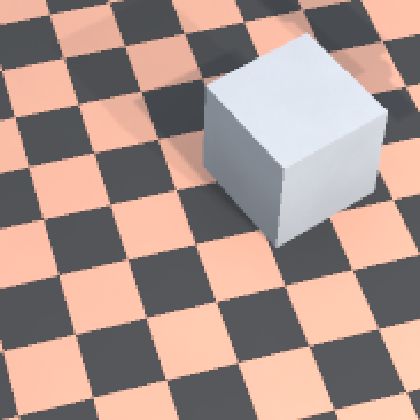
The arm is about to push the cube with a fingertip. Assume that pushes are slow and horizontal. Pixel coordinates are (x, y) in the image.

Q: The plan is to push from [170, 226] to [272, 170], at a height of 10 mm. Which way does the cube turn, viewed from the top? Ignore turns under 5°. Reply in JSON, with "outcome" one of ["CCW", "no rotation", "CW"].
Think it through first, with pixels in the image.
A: In the image, it goes mostly right.
The center of mass is at [291, 139]. Projected to the push's height, it's at [289, 163].
The push's line passes through the center of mass.
Pushing right, through the center of mass, slides it with almost no turn.
Answer: {"outcome": "no rotation"}
